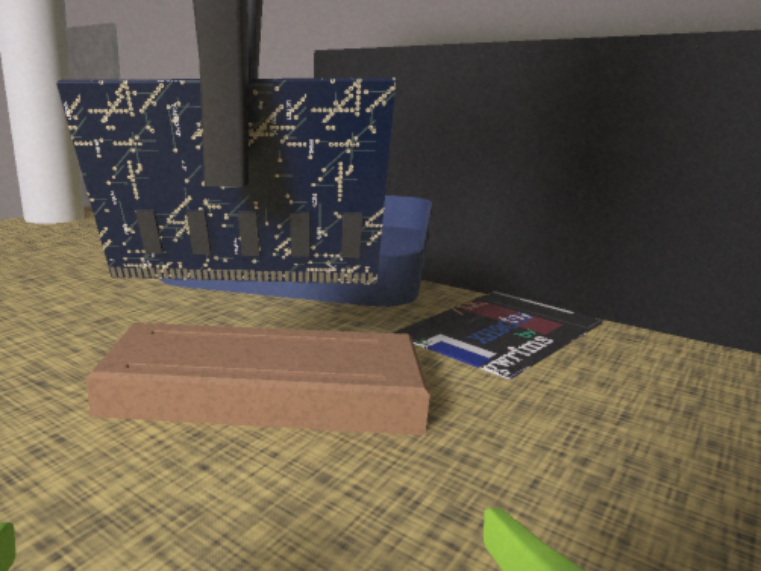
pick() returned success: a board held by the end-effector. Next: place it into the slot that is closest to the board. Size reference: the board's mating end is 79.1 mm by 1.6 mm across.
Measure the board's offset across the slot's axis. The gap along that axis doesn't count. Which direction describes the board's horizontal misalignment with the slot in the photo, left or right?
Left
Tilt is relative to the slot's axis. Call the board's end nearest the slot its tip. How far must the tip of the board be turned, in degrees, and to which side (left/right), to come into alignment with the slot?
4 degrees, left
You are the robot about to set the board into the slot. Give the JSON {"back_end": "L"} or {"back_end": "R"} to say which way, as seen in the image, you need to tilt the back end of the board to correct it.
{"back_end": "R"}
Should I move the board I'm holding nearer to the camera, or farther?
I should move it nearer.
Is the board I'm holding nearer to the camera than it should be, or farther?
It's farther than it should be.
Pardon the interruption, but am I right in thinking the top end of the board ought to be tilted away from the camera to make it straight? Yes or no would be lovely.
Yes
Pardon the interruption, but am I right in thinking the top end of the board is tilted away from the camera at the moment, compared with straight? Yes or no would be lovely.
No
